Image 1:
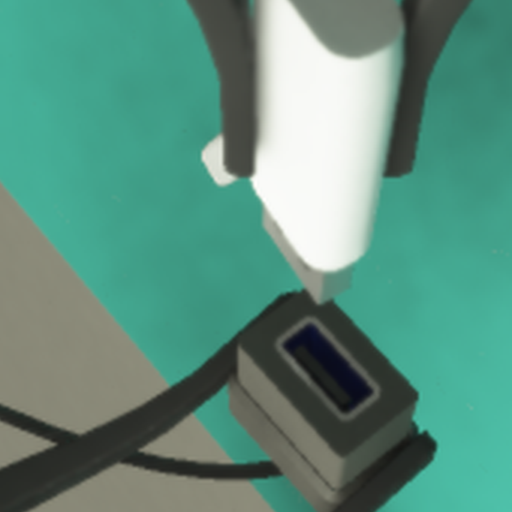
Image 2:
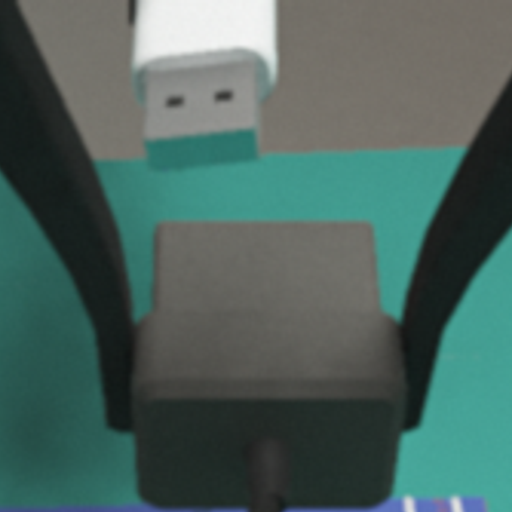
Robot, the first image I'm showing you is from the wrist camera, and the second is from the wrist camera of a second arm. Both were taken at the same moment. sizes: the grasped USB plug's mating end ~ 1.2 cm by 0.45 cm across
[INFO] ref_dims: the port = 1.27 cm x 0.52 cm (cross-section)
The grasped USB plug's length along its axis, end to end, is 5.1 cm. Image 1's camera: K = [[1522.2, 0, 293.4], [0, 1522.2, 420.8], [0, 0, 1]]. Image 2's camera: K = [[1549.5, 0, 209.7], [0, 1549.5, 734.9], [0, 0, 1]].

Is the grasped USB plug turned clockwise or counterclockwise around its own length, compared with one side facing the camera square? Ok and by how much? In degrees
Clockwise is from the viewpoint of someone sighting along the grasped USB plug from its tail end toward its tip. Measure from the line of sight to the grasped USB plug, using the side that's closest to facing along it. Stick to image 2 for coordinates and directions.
10° clockwise
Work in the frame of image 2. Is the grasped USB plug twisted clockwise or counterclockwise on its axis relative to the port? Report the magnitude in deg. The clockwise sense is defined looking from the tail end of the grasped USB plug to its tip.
8° clockwise
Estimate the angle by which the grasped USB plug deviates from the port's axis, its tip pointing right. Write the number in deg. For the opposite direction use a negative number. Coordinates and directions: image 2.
-1
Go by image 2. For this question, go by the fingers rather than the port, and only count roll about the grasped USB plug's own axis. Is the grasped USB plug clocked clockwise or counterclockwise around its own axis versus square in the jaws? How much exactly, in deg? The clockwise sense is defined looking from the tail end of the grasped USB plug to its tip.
32° counterclockwise
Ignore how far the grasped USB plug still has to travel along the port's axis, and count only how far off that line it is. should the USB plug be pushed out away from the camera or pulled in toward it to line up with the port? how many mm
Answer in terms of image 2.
pulled in toward the camera, 1 mm
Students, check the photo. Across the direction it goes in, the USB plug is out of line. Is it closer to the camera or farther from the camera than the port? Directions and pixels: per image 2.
Farther
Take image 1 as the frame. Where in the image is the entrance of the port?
(327, 368)
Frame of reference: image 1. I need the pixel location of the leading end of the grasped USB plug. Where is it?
(306, 256)
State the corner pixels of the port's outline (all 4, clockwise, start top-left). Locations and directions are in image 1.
(279, 344), (310, 320), (376, 392), (344, 416)
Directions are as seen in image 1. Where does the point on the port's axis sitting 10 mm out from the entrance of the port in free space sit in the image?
(331, 336)
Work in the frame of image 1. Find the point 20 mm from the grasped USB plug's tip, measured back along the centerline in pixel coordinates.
(314, 170)
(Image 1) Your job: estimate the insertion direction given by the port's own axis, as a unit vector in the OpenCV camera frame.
[-0.02, 0.35, 0.94]
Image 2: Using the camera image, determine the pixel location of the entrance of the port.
(262, 277)
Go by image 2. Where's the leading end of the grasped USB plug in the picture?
(201, 150)
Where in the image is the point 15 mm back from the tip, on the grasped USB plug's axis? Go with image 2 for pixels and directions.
(203, 66)
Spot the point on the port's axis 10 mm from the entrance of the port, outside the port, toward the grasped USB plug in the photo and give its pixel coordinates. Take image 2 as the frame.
(260, 212)
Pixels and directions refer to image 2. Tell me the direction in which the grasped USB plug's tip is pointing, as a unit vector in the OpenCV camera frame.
[-0.01, 0.83, -0.55]
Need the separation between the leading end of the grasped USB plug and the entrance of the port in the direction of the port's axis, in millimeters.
21
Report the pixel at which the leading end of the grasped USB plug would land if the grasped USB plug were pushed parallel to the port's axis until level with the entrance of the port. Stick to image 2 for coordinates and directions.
(201, 284)
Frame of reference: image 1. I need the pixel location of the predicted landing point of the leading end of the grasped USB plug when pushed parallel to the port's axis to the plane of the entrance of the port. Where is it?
(301, 330)
